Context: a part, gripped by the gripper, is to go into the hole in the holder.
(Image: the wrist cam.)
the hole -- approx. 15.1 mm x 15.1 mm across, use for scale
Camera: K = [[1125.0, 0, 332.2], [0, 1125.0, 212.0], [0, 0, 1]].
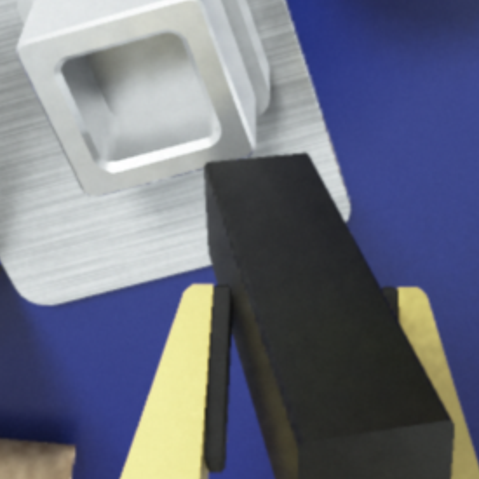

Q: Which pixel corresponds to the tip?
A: (258, 205)
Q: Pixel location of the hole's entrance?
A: (139, 102)
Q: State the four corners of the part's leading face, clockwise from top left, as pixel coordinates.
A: (203, 162), (310, 152), (310, 245), (208, 257)
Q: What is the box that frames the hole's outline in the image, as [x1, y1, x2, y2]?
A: [55, 31, 218, 169]
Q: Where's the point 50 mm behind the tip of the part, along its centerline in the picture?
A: (362, 461)
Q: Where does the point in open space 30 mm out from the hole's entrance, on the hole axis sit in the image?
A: (114, 251)
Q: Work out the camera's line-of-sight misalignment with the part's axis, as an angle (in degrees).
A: 29°
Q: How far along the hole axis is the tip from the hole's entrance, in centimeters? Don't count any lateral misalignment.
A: 0.4 cm
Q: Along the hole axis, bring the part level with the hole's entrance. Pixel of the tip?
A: (258, 187)
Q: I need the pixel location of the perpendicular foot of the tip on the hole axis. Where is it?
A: (136, 119)
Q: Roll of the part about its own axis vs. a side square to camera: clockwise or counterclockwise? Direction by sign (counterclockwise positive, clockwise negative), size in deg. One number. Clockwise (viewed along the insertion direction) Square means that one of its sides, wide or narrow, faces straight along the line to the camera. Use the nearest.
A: -18
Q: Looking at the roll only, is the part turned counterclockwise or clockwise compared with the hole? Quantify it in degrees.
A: clockwise, 17°
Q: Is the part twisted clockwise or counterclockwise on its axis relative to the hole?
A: clockwise
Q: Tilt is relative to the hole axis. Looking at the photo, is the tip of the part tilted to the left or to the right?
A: To the left.
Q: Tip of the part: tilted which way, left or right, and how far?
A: 9° to the left
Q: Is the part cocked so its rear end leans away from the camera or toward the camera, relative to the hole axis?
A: toward
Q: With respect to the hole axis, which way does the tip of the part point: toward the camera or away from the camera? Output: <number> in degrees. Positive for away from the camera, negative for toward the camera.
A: +8
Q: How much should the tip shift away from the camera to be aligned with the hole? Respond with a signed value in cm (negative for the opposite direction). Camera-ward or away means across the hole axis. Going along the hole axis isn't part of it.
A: -1.1
